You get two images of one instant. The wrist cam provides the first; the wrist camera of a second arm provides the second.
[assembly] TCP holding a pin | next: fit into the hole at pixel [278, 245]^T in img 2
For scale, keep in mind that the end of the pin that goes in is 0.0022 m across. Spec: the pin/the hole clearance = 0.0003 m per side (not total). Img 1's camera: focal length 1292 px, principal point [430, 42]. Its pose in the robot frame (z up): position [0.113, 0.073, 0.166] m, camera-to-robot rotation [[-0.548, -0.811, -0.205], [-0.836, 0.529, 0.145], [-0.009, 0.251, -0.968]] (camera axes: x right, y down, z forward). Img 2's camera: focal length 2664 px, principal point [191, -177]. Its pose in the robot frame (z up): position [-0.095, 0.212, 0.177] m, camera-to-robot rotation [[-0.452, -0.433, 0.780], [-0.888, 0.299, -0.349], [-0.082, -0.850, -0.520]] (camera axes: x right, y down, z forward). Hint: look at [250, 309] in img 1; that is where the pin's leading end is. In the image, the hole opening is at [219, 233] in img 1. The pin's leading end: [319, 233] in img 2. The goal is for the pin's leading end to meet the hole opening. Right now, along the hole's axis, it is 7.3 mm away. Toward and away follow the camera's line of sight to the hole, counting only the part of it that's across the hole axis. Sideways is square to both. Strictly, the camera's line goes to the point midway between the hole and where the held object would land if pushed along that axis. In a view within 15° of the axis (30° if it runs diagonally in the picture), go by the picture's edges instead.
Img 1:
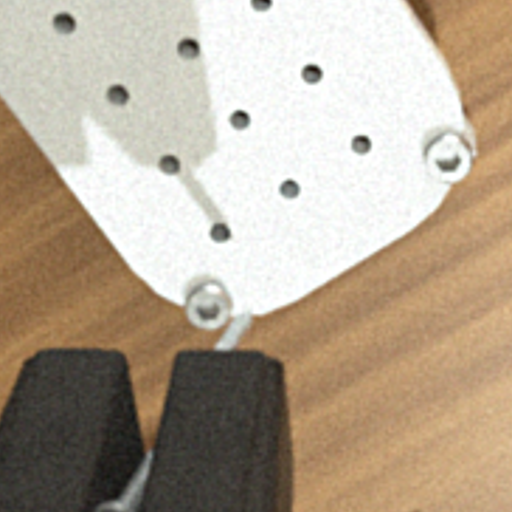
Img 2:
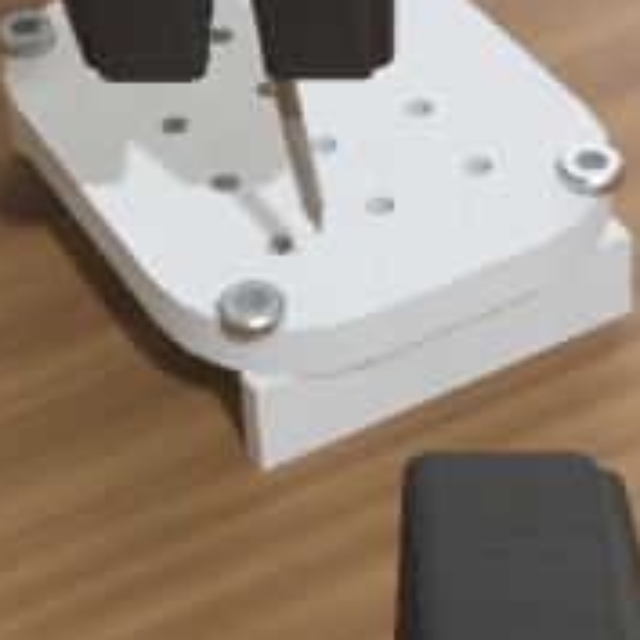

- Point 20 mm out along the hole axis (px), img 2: [263, 72]
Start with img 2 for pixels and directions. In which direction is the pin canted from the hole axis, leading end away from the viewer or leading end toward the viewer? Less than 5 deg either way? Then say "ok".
ok
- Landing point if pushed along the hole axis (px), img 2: [324, 295]
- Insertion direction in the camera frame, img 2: [0.08, 0.85, 0.52]
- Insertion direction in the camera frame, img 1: [0.01, -0.25, 0.97]
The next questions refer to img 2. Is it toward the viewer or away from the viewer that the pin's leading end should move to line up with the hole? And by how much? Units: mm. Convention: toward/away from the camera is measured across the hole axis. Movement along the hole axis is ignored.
7.3 mm away
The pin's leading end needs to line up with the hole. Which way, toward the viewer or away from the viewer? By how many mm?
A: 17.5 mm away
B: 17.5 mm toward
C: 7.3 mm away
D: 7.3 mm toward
C
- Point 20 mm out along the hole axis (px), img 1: [189, 304]
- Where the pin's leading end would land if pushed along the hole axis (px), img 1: [258, 283]
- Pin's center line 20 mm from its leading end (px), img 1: [199, 392]
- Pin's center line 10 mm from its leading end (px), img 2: [298, 144]
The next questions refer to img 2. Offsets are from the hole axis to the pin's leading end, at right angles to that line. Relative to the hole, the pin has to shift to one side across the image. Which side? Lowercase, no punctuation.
left
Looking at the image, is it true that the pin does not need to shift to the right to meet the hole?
Yes
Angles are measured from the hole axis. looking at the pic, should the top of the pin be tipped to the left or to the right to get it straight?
right
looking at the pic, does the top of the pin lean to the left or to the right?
left
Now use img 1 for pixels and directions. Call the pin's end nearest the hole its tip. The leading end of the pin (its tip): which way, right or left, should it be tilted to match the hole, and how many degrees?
Left, 7°
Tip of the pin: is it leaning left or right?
Right.
